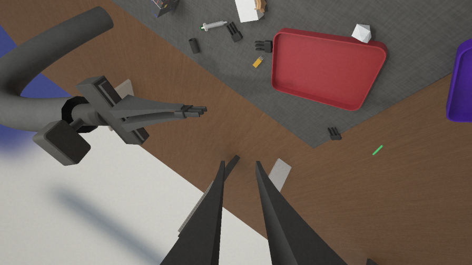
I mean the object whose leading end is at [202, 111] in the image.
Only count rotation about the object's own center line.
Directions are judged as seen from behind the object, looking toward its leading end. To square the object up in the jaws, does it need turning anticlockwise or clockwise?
Clockwise
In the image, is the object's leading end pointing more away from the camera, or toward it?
Toward
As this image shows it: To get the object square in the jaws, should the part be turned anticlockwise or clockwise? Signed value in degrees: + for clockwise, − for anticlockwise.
-12
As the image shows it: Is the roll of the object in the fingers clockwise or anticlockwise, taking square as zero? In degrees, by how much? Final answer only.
12° clockwise
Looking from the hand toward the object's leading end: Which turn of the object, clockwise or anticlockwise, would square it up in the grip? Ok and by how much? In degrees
12° clockwise
